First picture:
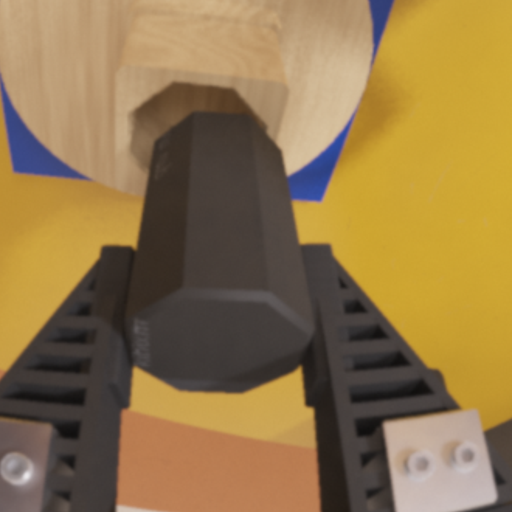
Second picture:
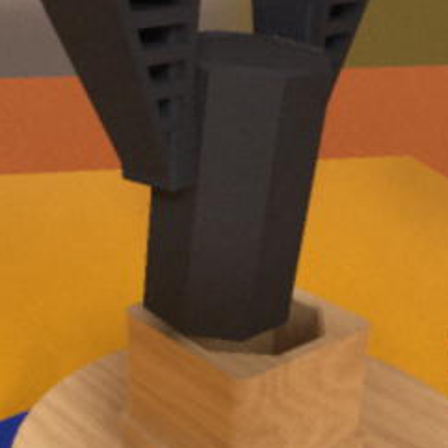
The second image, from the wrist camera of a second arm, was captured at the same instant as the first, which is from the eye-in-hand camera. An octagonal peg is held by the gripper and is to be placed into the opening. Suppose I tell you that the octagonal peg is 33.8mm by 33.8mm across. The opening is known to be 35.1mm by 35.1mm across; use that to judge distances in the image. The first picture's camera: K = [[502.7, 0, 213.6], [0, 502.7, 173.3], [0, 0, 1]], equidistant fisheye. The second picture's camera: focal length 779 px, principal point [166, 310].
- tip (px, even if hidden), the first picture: [216, 164]
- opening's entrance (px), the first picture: [195, 141]
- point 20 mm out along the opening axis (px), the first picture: [193, 193]
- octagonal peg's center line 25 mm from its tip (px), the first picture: [216, 226]
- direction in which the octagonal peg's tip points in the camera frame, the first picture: [0.00, -0.59, 0.81]
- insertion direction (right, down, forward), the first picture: [0.00, -0.67, 0.74]
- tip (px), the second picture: [215, 303]
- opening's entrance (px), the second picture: [246, 315]
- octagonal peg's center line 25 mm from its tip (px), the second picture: [227, 207]
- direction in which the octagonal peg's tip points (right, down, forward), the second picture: [-0.08, 0.86, 0.51]
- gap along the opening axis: 3 mm
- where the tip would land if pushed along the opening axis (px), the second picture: [214, 316]
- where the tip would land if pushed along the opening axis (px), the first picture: [216, 156]
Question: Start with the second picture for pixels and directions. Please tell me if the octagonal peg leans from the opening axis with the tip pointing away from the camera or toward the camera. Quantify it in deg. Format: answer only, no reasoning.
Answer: away, 4°
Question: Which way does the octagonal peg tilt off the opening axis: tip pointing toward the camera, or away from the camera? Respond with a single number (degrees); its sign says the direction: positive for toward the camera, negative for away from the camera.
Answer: -4
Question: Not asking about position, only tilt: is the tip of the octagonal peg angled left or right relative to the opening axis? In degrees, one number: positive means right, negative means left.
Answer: -5
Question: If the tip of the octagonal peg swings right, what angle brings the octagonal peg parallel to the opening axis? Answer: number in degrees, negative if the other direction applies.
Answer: 5
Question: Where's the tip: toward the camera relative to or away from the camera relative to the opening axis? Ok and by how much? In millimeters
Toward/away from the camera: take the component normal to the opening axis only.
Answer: toward, 1 mm
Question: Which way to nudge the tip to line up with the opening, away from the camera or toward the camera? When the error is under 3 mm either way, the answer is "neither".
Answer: neither
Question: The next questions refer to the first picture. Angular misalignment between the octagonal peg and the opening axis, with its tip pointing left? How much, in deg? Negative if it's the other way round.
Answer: 0
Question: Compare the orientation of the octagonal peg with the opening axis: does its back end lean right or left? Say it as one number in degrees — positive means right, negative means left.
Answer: 0
